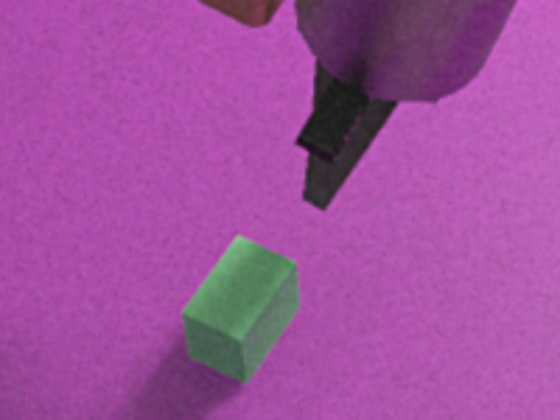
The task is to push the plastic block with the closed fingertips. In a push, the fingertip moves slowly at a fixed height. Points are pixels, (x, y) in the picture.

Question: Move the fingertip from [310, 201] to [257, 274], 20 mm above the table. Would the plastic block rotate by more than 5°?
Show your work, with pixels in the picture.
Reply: In the picture, it goes mostly down.
The center of mass is at [242, 309]. Projected to the push's height, it's at [240, 298].
The push's line passes through the center of mass.
Pushing down, through the center of mass, slides it with almost no turn.
Answer: No.
